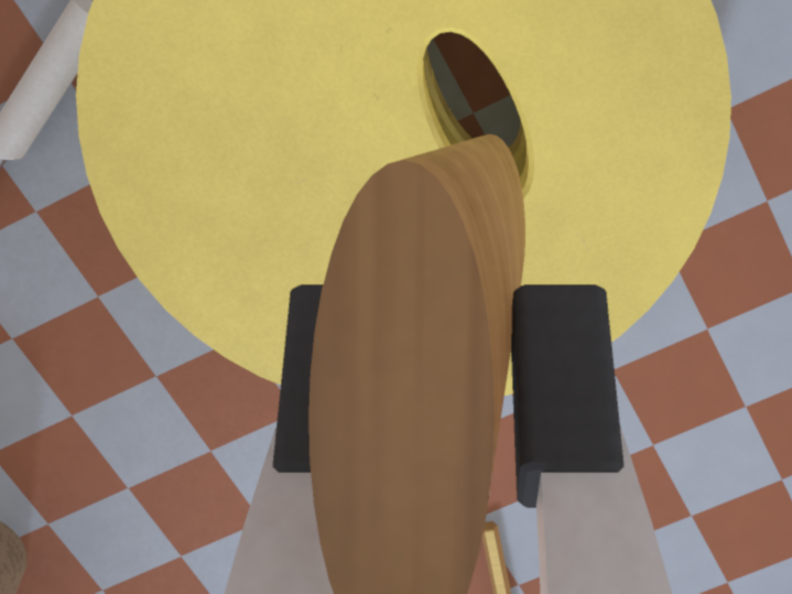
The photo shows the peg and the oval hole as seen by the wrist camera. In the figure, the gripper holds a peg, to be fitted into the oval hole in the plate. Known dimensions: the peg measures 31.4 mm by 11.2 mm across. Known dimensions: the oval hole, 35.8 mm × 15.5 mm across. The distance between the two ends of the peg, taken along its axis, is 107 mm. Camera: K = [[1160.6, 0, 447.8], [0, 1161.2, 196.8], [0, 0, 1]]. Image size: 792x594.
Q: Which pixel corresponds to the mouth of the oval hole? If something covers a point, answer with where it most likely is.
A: [476, 120]

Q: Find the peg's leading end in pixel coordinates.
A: [488, 237]

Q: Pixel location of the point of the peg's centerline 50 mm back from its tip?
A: [465, 285]

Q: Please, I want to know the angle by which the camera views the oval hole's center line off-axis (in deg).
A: 20.1 deg

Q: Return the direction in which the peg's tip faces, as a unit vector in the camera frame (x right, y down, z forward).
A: [0.08, -0.07, 0.99]

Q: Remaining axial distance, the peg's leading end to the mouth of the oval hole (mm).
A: 45.5 mm

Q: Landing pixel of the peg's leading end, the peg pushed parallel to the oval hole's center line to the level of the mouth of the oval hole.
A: [480, 131]

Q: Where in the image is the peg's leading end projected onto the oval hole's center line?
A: [483, 224]

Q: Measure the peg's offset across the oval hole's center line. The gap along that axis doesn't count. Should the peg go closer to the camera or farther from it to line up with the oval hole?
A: Closer

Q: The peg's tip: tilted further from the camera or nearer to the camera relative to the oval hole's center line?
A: further

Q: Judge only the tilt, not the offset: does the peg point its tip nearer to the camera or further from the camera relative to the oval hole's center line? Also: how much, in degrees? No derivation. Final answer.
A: further, 20.2 deg

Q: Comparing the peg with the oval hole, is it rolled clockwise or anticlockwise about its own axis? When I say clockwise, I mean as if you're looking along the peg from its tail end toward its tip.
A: clockwise

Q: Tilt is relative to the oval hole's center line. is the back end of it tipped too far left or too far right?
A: left

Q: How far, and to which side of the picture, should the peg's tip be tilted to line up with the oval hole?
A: 3.3° to the left
